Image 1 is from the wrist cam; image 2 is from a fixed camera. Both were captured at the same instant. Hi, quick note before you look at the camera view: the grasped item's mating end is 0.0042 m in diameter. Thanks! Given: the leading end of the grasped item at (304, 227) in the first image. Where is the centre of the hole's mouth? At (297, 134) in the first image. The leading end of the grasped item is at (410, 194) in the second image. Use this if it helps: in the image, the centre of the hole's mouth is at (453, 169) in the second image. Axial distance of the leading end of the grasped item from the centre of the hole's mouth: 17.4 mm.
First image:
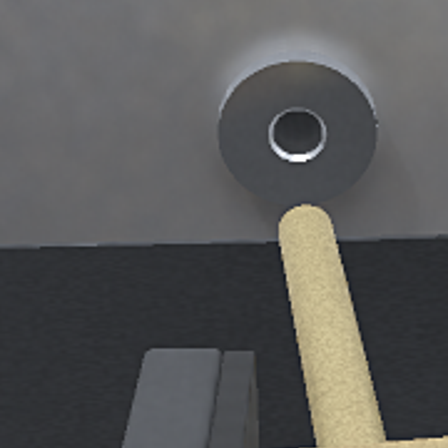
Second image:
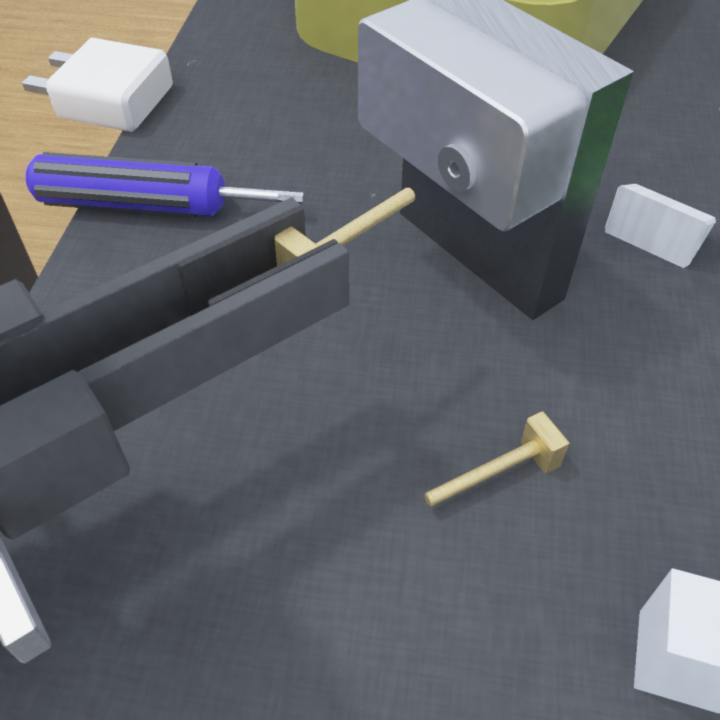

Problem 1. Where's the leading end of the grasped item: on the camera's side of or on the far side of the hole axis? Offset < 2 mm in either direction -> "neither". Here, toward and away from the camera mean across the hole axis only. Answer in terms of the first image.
neither

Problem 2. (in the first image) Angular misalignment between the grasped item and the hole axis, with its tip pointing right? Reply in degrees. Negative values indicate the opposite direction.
-6

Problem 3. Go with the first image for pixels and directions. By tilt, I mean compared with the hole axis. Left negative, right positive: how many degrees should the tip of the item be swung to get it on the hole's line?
6°

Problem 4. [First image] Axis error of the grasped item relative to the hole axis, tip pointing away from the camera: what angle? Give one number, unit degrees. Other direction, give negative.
1
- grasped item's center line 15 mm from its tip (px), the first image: (325, 325)
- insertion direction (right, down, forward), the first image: [-0.04, -0.37, 0.93]
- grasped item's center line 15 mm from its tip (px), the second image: (373, 217)
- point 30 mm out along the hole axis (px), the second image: (374, 210)
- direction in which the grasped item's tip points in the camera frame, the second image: [0.72, -0.53, 0.46]
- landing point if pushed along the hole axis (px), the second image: (455, 170)
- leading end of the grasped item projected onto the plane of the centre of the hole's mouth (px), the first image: (305, 134)

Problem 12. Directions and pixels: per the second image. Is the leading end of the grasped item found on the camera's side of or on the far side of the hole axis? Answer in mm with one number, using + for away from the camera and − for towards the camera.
-0.5
